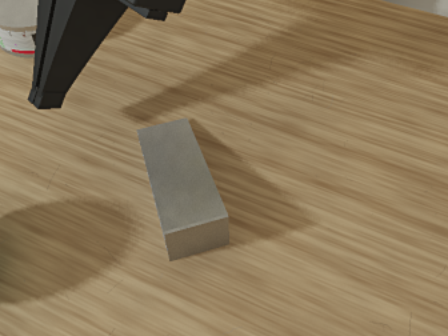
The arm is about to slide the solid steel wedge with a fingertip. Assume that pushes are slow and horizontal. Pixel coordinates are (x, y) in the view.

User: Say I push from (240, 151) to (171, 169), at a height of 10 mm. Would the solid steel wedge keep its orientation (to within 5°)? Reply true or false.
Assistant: false
